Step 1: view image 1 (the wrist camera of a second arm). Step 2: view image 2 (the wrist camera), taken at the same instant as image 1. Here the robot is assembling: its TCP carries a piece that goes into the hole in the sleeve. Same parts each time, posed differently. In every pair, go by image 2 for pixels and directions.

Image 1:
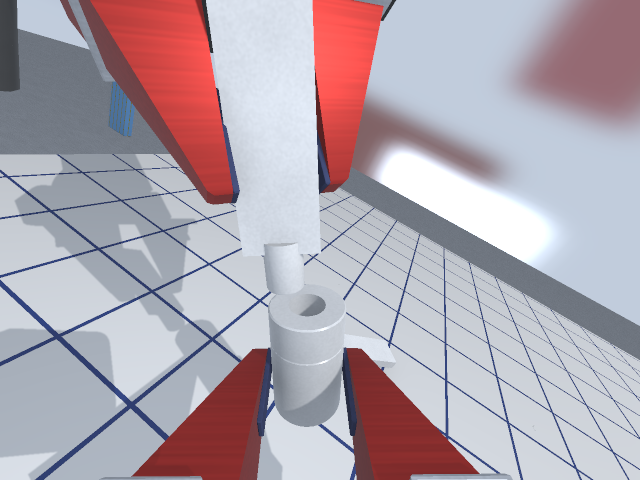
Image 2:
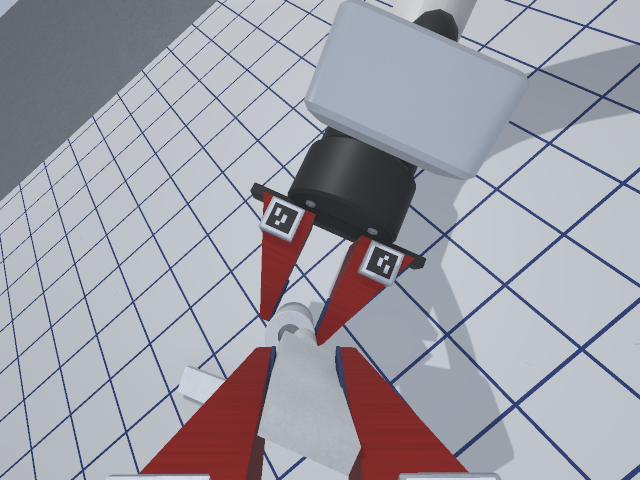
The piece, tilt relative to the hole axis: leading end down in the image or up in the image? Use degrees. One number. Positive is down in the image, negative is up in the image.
-4

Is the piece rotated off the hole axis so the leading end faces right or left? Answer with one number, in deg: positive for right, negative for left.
-1

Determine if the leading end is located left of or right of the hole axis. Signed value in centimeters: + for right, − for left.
+0.62

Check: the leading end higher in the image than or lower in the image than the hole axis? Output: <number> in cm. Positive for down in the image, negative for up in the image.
-0.03

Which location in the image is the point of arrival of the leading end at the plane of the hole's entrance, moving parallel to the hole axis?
[304, 335]

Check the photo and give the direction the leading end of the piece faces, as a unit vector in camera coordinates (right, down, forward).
[-0.04, 0.03, 1.00]

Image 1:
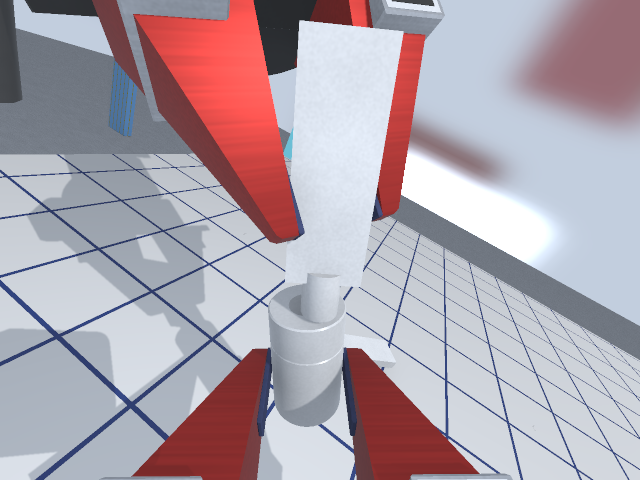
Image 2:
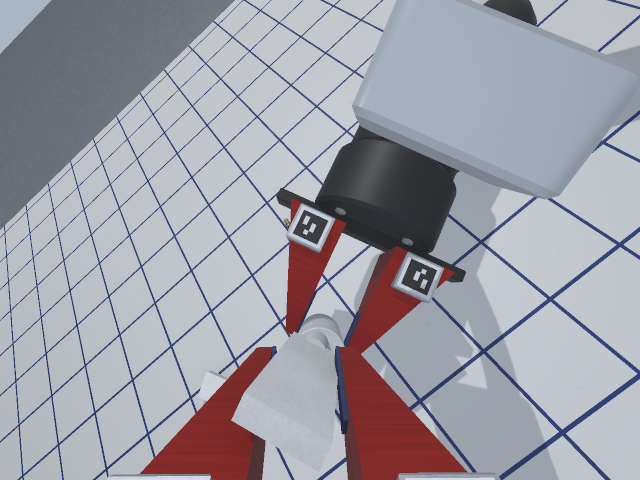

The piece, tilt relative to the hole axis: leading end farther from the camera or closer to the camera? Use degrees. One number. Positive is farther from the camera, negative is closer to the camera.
-1

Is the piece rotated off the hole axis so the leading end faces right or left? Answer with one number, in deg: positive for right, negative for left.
+5

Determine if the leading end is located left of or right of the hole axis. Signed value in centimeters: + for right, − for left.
-0.13

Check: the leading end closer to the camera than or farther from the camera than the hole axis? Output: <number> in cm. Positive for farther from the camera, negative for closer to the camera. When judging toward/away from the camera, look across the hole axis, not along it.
-0.49

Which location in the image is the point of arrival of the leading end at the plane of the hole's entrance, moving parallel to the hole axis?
[316, 342]

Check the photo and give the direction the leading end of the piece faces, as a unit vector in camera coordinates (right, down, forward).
[0.12, 0.08, 0.99]

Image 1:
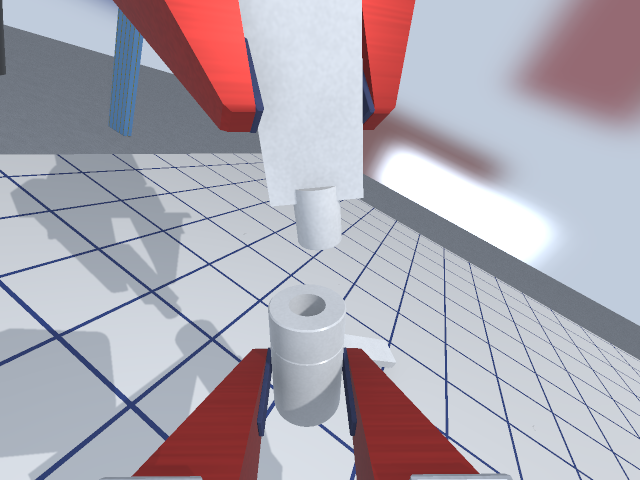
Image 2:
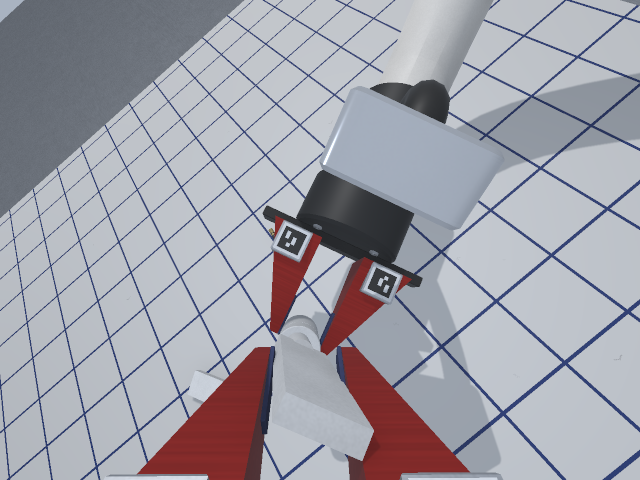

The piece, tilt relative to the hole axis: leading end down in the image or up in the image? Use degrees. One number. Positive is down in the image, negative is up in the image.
0

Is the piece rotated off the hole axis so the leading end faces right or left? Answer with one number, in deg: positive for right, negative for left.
-6

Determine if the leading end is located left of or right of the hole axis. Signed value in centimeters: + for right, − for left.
+0.05

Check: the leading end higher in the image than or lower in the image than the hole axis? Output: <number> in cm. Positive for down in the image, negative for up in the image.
-0.77

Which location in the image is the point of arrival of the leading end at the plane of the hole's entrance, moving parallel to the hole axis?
[299, 332]

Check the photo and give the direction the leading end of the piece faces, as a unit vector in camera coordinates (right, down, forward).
[-0.13, 0.10, 0.99]

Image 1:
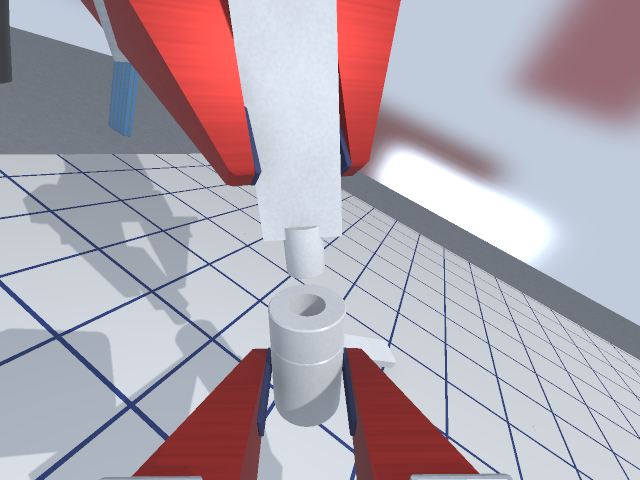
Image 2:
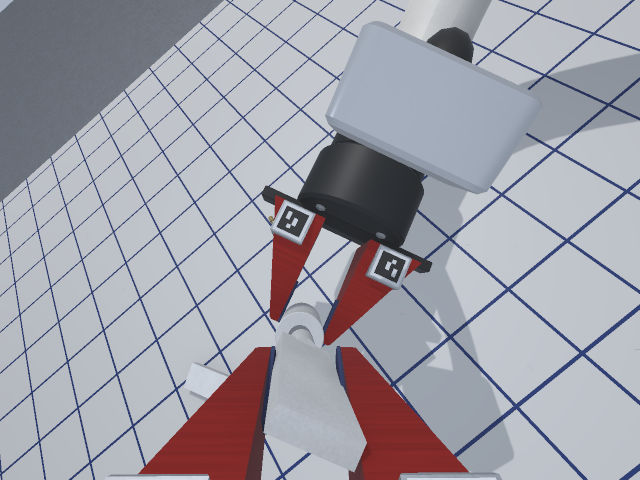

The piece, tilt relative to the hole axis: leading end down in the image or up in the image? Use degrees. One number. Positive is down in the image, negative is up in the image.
-2

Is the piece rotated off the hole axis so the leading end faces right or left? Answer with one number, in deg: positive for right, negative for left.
-4

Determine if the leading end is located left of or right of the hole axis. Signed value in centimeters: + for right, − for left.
+0.09

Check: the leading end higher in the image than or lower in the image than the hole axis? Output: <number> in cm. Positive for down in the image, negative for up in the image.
-0.11

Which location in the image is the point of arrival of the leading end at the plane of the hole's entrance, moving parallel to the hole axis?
[301, 334]

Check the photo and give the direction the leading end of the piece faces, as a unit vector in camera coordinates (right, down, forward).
[-0.08, 0.05, 1.00]

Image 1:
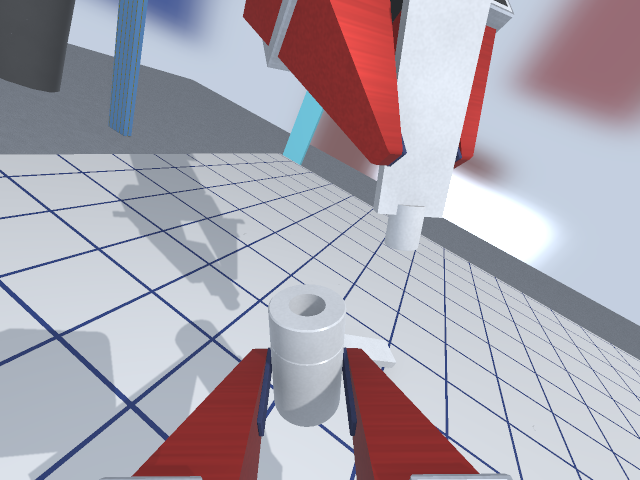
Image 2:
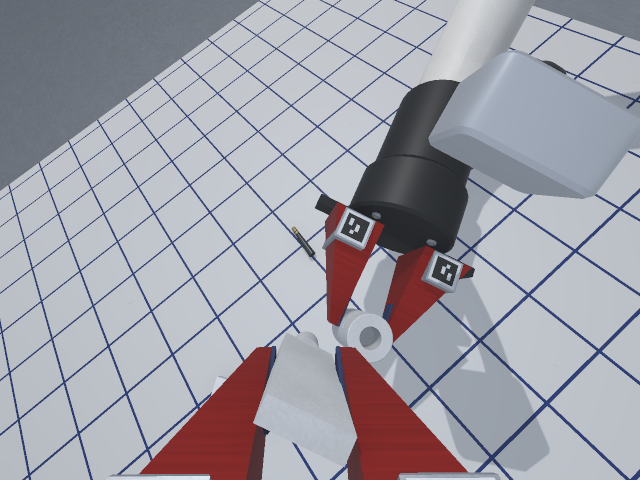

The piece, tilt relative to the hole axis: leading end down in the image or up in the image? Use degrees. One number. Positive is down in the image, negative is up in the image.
-4

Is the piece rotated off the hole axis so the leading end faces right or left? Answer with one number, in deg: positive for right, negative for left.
+6

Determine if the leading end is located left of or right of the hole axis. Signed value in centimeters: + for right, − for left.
-3.11

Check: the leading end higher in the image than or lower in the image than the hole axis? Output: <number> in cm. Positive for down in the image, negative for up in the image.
-0.06

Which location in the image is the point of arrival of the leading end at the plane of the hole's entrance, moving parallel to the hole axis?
[303, 338]

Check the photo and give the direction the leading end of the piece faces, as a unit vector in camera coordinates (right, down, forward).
[-0.02, 0.09, 1.00]

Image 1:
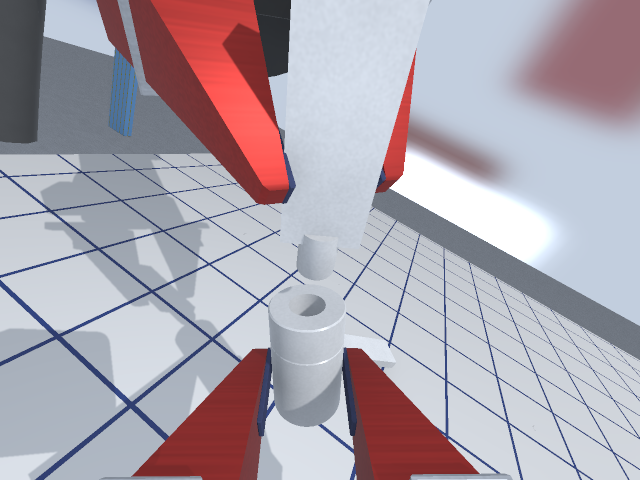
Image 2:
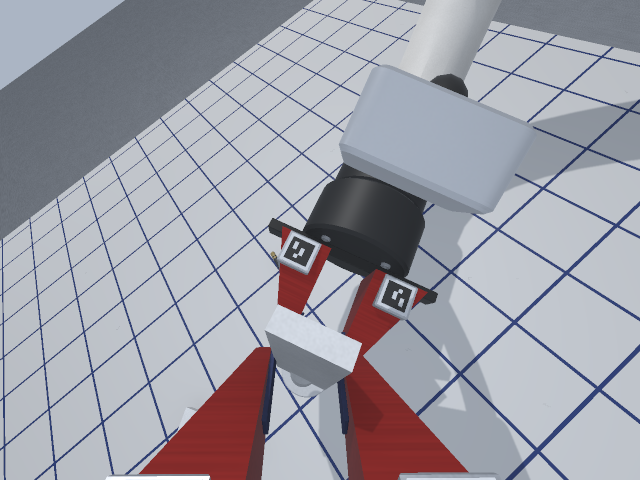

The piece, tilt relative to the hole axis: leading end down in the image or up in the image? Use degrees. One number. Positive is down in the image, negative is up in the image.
+17

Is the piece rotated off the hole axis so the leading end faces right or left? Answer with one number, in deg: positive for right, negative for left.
-2

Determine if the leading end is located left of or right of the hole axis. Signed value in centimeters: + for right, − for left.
-0.18

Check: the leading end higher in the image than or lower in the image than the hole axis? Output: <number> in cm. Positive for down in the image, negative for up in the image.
-0.08

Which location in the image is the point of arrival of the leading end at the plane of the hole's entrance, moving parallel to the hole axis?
[302, 367]

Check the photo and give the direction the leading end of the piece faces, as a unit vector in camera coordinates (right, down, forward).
[-0.06, 0.50, 0.86]
